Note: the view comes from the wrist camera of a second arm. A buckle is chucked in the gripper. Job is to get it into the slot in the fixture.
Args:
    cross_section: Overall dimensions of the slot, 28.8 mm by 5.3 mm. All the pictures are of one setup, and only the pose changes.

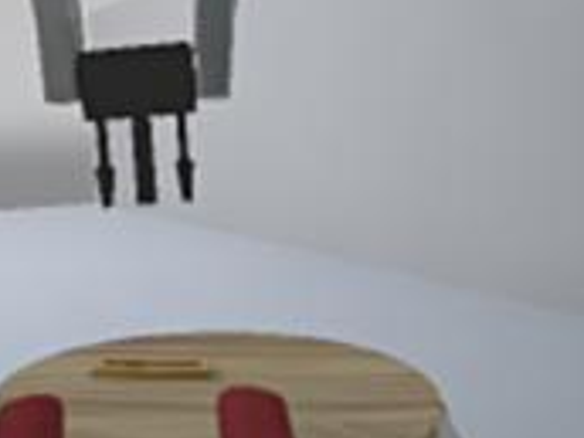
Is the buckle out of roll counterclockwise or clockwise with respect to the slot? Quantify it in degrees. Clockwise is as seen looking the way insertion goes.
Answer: counterclockwise, 1 degree

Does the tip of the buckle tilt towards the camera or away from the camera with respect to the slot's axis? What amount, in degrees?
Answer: towards, 3 degrees

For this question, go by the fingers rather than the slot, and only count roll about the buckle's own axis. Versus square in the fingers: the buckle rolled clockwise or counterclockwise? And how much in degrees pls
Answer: 0 degrees

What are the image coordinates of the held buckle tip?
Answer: (147, 204)

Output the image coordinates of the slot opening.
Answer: (151, 363)

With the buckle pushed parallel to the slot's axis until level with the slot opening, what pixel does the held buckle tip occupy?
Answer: (151, 369)

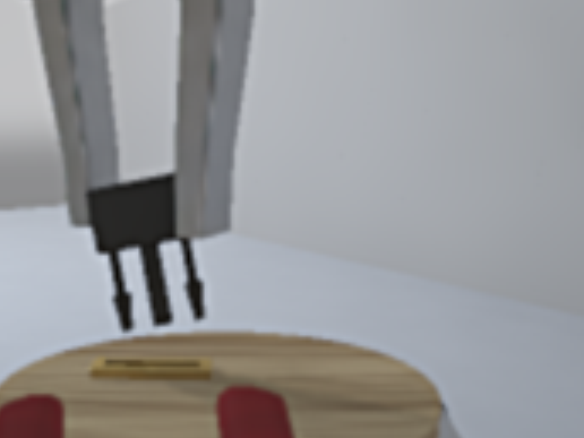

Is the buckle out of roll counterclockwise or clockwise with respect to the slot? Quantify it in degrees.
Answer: clockwise, 4 degrees

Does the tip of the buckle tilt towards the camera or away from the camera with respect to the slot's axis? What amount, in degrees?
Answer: towards, 8 degrees

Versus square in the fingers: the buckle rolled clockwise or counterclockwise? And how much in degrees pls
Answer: counterclockwise, 26 degrees

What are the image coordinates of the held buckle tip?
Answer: (163, 325)

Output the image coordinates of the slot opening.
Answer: (151, 363)

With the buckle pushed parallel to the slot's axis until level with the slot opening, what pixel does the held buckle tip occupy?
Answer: (164, 357)

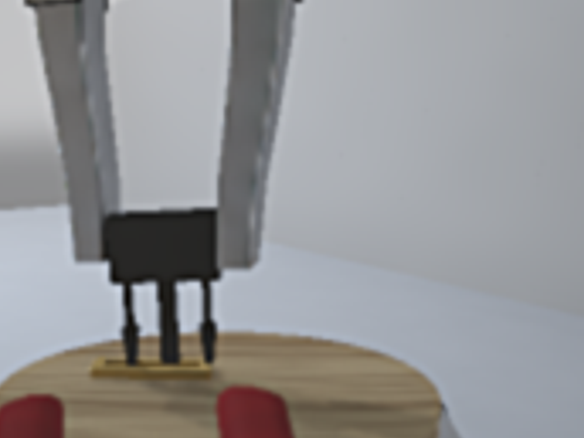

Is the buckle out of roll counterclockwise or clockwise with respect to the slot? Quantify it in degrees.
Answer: counterclockwise, 1 degree

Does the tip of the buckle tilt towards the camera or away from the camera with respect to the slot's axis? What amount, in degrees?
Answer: away, 1 degree

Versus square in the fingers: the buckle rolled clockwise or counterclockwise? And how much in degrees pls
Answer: counterclockwise, 12 degrees

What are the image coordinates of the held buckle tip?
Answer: (171, 362)

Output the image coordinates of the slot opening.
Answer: (151, 363)

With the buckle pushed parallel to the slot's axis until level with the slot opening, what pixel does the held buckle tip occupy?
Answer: (171, 369)

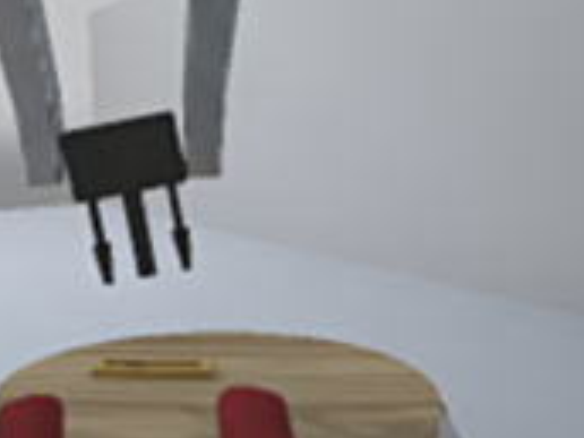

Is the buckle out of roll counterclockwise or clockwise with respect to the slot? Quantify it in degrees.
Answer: counterclockwise, 5 degrees

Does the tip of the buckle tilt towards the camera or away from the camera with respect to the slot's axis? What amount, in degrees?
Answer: away, 4 degrees

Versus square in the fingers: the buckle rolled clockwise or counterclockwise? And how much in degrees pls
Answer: 0 degrees

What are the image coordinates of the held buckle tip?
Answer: (148, 275)

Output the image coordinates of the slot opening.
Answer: (151, 363)

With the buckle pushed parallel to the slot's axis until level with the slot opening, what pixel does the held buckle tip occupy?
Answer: (150, 370)

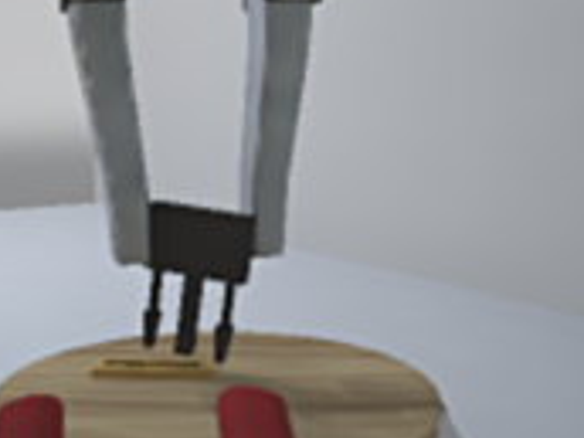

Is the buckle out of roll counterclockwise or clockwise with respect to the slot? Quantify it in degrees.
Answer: clockwise, 12 degrees

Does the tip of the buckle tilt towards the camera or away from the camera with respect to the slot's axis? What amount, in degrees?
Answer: away, 3 degrees

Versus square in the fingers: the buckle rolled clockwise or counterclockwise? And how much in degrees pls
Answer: clockwise, 29 degrees

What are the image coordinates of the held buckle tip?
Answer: (184, 353)

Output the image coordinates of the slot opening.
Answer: (151, 363)

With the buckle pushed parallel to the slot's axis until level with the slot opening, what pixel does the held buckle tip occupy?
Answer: (184, 360)

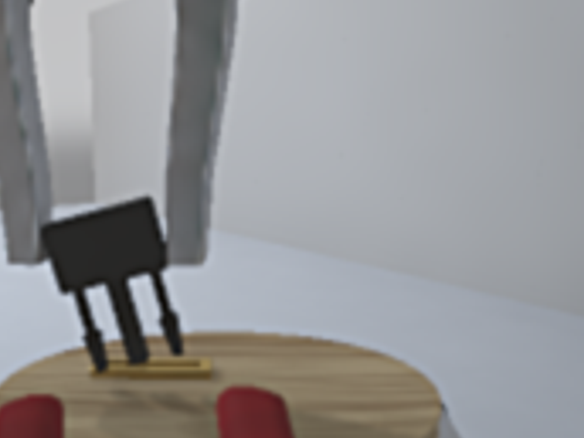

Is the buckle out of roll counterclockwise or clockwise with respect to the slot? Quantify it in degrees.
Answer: clockwise, 4 degrees

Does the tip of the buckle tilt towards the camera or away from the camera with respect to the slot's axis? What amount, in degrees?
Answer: away, 1 degree

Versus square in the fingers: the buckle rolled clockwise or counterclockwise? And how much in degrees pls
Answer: 0 degrees

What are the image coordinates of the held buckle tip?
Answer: (140, 361)

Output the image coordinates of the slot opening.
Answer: (151, 363)

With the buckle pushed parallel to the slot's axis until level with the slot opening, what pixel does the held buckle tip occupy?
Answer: (140, 377)

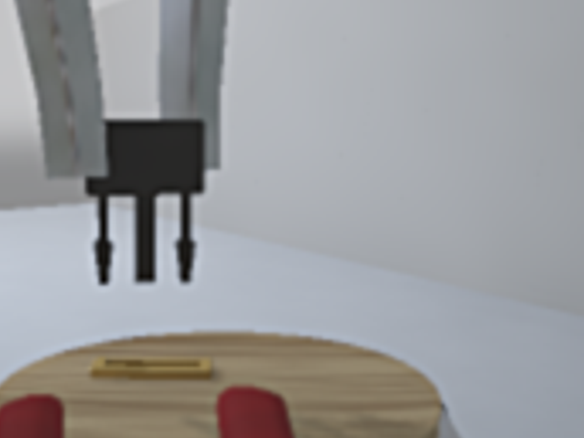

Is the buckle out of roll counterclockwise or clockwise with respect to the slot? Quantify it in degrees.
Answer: counterclockwise, 12 degrees

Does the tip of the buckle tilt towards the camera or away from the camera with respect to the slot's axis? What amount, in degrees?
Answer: away, 5 degrees

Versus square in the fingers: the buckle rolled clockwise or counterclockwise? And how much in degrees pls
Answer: clockwise, 31 degrees

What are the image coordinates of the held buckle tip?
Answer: (144, 281)

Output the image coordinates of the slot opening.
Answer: (151, 363)

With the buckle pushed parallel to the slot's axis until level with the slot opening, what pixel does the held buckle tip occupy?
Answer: (146, 377)

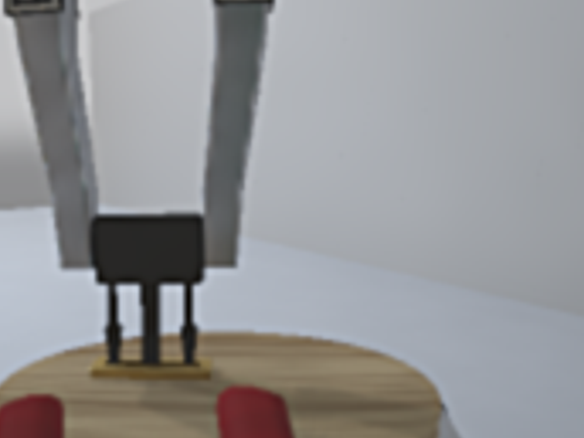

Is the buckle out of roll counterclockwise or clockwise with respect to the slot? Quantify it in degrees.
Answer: 0 degrees

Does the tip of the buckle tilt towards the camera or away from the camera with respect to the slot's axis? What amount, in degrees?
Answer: 0 degrees

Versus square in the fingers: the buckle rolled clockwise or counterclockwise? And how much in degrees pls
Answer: 0 degrees

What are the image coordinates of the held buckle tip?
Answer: (151, 363)

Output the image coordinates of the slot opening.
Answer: (151, 363)

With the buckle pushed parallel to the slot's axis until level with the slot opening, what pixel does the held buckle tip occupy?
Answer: (151, 363)
